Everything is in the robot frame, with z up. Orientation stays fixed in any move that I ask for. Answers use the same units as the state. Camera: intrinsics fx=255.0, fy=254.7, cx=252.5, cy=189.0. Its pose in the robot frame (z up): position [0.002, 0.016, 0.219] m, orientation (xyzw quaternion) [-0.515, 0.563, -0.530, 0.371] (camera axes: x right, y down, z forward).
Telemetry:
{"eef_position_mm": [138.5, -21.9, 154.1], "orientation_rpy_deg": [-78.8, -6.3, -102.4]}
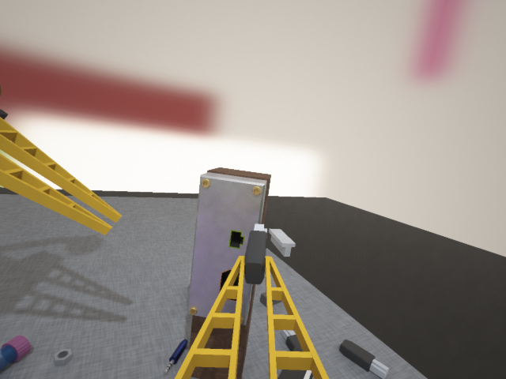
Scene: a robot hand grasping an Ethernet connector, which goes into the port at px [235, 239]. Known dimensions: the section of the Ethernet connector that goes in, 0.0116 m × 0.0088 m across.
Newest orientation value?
[-78.8, -6.3, -102.4]
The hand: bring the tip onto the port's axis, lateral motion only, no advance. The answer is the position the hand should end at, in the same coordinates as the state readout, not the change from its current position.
[143.8, -5.8, 143.8]
